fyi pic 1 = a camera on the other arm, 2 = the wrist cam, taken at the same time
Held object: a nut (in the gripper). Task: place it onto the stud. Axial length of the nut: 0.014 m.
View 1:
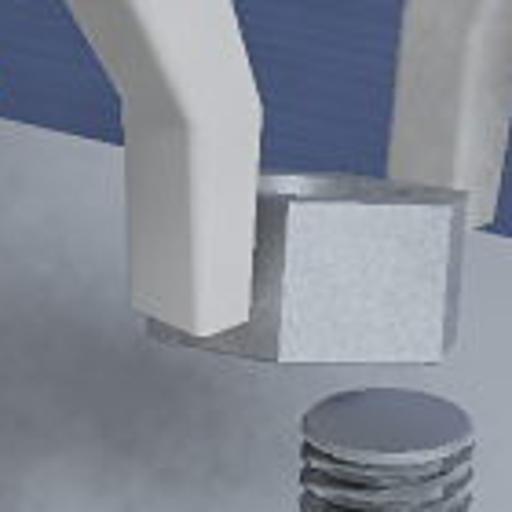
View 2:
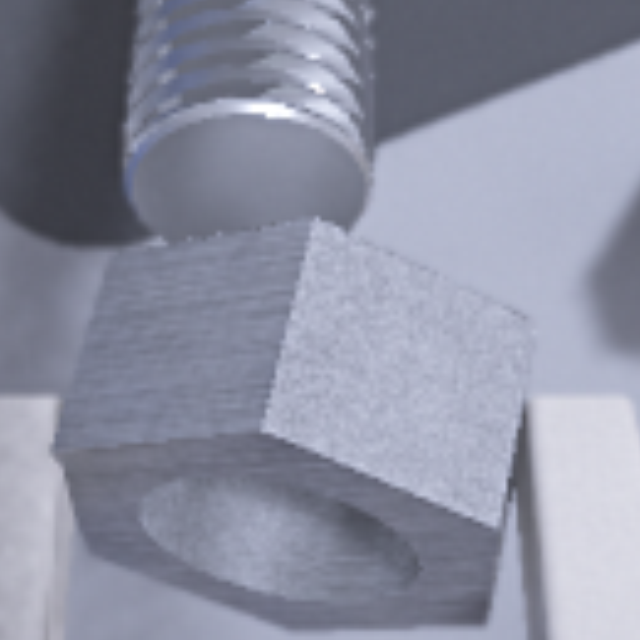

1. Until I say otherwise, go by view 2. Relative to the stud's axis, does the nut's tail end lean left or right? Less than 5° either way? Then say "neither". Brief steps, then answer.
Leading end at (325, 345)
10 mm back along its center line: (291, 488)
If it were straight, that would be at (326, 482)
The difference has a component of 35.4 px left
At about 16.84 px/mm, that's 35.4 / 16.84 = 2.1 mm
Its tail end leans asin(2.1 / 10) = 12° that way, so its leading end points right
Answer: left
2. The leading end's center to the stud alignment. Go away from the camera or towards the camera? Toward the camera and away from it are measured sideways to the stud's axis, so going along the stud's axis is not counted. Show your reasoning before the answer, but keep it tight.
View 2: leading end at (325, 345), stud at (248, 192)
View 1: leading end at (304, 340), stud at (387, 419)
Let g be the gap along the axis, d the offset away from view 2's camera, and s the offset to the right in view 2
s ≈ 4.8 mm
In view 2 it looks 9.4 mm out along the axis: 0.76 g + 0.65 d - 0.02 s = 9.4
In view 1 it looks -7.6 mm across the axis (right is positive): -0.77 d - 0.63 s = -7.6
Solving: g = 7.4 mm, d = 5.9 mm
Answer: towards
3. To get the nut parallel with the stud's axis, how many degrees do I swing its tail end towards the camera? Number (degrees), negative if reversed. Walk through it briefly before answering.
If it were straight, the nut would be seen about 54° from end-on
It's seen about 62° from end-on
Its tail end leans 62 - 54 = 8° away from the camera, so its leading end points towards the camera
Answer: 8
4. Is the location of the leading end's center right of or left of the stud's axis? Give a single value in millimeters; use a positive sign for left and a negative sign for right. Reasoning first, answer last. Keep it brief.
Leading end at (325, 345), stud at (248, 192)
Gap along the axis ≈ 7.3 mm
Pushed straight on, it lands at (324, 252)
Its miss has a component of 75.7 px right
Scale that way ≈ 15.89 px/mm
Offset = 75.7 / 15.89 = 4.8 mm
Answer: -4.8
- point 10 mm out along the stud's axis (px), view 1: (391, 315)
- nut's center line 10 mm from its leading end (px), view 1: (311, 227)
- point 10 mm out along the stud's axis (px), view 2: (246, 322)
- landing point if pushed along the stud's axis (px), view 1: (303, 416)
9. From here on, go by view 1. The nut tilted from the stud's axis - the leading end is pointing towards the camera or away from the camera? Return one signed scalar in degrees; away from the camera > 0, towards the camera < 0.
-14
